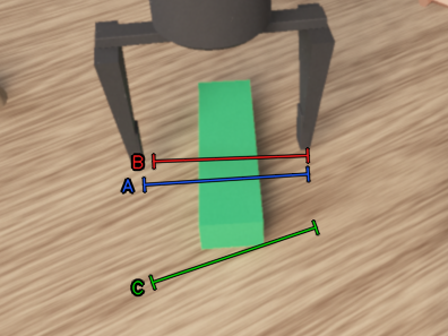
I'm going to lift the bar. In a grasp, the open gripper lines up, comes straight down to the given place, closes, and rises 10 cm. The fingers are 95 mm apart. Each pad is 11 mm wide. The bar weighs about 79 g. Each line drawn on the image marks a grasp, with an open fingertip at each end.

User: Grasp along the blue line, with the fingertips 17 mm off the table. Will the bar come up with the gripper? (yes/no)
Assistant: yes
